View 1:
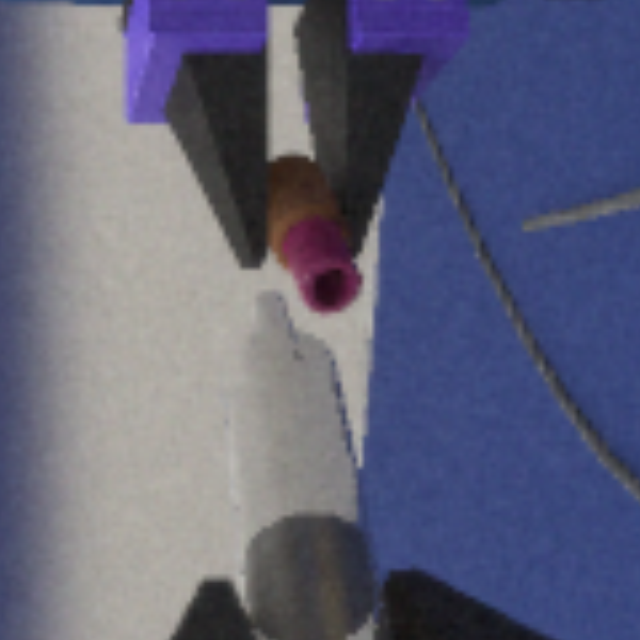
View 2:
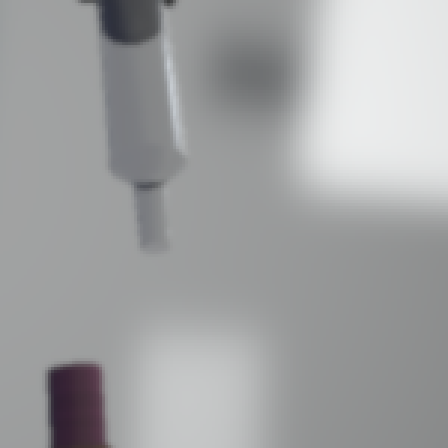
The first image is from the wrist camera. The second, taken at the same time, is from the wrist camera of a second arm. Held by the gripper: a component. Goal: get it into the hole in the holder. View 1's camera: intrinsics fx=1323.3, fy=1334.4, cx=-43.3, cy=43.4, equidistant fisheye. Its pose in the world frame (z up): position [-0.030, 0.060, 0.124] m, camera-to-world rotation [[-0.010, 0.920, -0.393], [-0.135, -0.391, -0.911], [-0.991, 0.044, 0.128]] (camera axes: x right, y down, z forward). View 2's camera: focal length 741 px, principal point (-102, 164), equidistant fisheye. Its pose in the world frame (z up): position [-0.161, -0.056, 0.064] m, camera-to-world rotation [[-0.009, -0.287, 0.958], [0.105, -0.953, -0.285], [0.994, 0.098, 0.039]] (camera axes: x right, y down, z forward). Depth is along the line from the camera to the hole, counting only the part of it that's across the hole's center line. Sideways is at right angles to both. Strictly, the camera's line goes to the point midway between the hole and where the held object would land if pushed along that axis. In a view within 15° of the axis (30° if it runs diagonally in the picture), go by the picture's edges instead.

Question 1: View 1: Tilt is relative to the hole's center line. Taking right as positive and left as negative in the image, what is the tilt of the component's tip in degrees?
5°

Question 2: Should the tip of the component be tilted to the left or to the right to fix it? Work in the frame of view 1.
The tip should be tilted to the left.

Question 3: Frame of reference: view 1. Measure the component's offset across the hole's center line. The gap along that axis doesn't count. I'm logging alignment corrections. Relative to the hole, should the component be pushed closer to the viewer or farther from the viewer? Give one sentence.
It should be pushed farther from the viewer.

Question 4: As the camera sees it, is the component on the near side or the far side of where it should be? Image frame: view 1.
the near side

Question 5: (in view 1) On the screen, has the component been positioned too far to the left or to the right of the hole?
It has been positioned too far to the left.

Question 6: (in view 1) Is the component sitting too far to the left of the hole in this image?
Yes
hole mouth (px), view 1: (331, 287)
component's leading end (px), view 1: (267, 304)
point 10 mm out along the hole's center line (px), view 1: (348, 327)
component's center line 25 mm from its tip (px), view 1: (288, 436)
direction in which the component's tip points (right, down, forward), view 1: [0.11, -0.37, 0.92]
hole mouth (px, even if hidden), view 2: (73, 367)
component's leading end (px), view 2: (154, 248)
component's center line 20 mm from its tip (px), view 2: (145, 135)
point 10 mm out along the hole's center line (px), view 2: (69, 305)
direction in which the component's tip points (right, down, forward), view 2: [-0.08, 0.88, -0.47]
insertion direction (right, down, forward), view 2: [0.00, 0.90, -0.44]
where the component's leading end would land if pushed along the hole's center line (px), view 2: (166, 354)
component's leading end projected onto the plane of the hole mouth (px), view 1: (245, 239)

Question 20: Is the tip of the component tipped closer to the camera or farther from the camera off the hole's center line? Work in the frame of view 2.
closer
